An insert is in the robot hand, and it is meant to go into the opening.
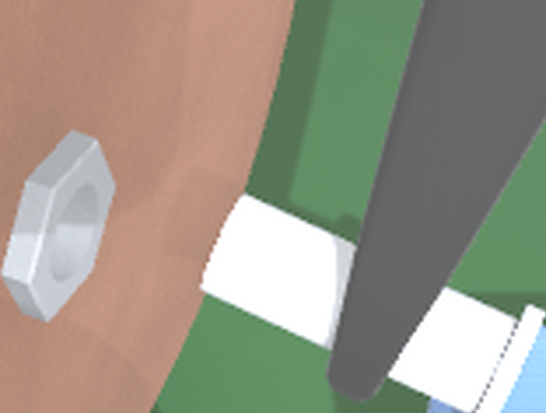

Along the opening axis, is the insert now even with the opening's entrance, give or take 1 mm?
no
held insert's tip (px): (223, 242)
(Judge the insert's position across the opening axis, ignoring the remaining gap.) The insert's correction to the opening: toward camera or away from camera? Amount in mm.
Away from camera, 4 mm.
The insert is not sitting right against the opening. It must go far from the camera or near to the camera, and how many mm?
Far from the camera, by 4 mm.
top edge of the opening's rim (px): (91, 183)
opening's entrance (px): (74, 233)
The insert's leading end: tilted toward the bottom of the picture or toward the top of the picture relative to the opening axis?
up
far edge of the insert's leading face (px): (229, 244)
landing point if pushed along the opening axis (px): (75, 189)
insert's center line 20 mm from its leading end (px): (396, 322)
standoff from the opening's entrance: 18 mm
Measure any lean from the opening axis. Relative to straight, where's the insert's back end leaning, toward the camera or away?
It's leaning away from the camera.
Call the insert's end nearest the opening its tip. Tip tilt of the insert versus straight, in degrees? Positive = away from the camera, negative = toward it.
-10°
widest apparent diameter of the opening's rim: 104 px
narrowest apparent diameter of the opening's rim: 36 px
